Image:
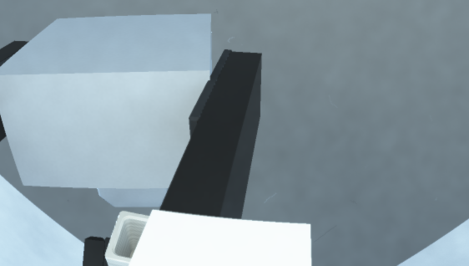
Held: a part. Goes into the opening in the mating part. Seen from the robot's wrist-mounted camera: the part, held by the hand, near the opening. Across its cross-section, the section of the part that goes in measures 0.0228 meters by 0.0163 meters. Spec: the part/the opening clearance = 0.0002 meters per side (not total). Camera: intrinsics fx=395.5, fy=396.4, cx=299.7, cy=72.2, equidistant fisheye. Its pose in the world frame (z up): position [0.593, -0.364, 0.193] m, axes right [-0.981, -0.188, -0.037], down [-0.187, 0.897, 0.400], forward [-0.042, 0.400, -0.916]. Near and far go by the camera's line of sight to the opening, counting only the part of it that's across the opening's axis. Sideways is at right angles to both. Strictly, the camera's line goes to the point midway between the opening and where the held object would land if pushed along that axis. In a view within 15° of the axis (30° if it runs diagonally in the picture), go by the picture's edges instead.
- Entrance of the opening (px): [149, 240]
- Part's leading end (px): [138, 195]
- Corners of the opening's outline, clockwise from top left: [125, 216], [185, 227], [177, 265], [112, 252]
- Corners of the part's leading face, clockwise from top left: [117, 183], [164, 183], [161, 207], [111, 206]
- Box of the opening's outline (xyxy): [112, 216, 185, 265]
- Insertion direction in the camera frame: [-0.18, 0.85, 0.50]
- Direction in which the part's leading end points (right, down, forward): [-0.06, 0.92, 0.39]
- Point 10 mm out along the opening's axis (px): [147, 223]
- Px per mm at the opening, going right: 2.8
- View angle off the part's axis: 50 degrees
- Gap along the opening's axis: 1.67 cm
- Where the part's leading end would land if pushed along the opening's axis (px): [143, 224]
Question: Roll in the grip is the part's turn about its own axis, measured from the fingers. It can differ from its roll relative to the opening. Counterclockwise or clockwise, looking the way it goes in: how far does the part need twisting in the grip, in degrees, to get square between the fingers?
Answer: clockwise, 12 degrees
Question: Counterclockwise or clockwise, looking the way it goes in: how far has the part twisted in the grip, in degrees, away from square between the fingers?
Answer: counterclockwise, 12 degrees
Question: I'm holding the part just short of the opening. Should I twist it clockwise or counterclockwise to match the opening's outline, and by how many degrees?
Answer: Clockwise, 9 degrees.
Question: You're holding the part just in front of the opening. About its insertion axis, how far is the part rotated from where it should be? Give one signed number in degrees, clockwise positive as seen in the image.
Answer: -9°
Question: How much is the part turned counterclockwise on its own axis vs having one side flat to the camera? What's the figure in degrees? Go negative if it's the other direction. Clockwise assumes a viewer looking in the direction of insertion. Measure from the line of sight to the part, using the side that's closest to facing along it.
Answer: -15
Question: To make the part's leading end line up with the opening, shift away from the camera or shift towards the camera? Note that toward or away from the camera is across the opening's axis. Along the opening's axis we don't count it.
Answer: Towards
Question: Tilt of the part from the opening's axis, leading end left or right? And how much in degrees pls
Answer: Right, 3 degrees
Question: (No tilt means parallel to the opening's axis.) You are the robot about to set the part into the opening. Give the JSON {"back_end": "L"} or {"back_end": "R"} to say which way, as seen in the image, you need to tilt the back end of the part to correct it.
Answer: {"back_end": "R"}
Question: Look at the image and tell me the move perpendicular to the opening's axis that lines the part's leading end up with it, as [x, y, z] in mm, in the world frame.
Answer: [-4.5, 0.6, 5.7]
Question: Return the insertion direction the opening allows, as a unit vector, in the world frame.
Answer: [0.00, 0.99, -0.11]
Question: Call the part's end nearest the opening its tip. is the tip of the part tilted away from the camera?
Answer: no
